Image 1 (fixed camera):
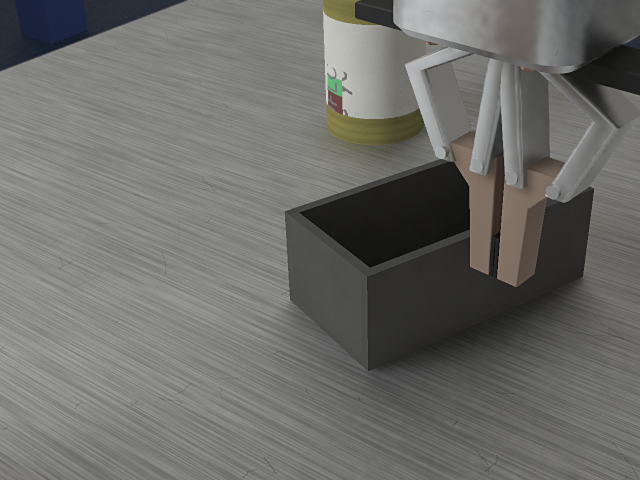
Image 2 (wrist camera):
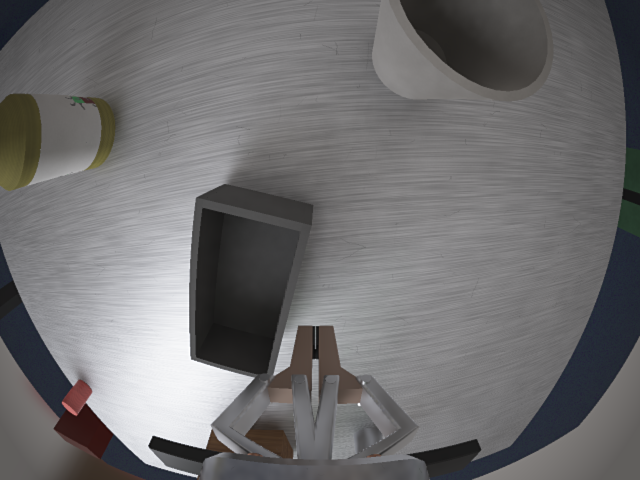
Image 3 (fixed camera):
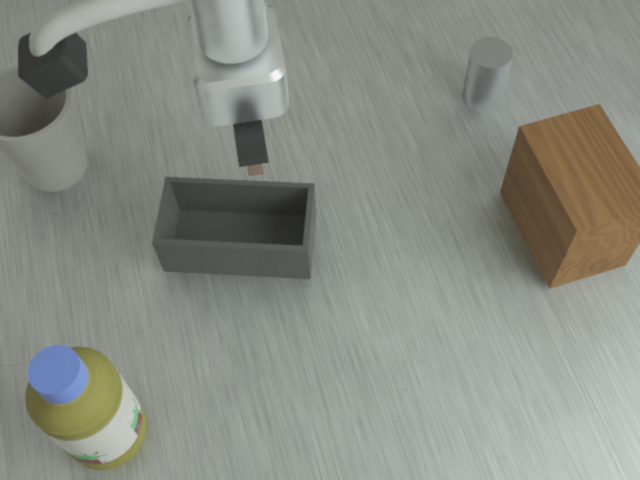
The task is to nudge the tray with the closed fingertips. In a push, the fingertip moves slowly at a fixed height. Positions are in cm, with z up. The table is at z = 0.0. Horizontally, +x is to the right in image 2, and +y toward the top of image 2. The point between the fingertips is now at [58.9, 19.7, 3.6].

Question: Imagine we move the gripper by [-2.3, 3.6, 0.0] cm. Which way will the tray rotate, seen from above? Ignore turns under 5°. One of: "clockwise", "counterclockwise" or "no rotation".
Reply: counterclockwise

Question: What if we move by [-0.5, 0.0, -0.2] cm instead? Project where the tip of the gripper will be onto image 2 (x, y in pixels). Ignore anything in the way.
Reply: [306, 330]
